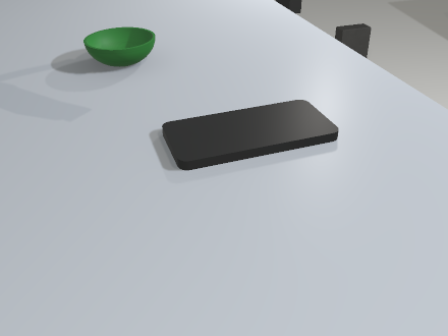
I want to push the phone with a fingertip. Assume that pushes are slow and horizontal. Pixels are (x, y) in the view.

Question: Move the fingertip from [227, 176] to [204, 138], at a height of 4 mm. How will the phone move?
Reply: It slides, and turns clockwise by about 25° (seen from above).
